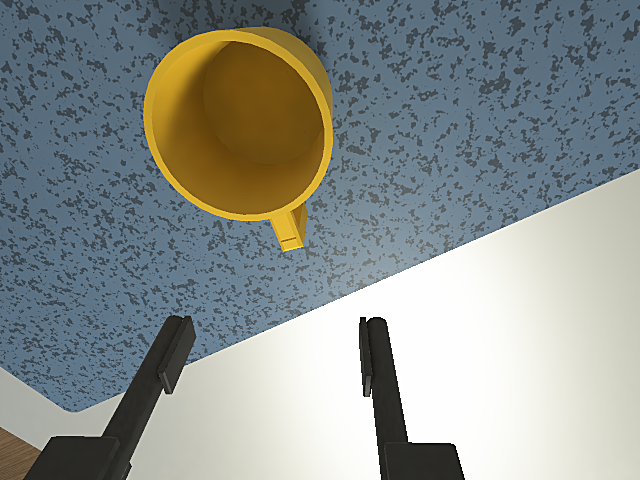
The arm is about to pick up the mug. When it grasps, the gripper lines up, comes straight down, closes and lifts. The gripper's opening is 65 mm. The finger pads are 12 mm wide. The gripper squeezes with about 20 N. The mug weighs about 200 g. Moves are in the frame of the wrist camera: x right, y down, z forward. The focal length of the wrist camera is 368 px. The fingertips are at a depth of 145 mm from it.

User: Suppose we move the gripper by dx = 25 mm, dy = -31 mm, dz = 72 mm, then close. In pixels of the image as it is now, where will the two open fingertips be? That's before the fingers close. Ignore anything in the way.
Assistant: [278, 245] and [389, 245]

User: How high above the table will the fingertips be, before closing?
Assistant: 50 mm

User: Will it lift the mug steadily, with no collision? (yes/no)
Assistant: no

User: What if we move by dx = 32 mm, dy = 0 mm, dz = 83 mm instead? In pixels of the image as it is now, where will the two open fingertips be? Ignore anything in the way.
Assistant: [291, 294] and [396, 295]

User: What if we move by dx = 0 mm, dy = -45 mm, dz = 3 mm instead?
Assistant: [196, 214] and [358, 213]
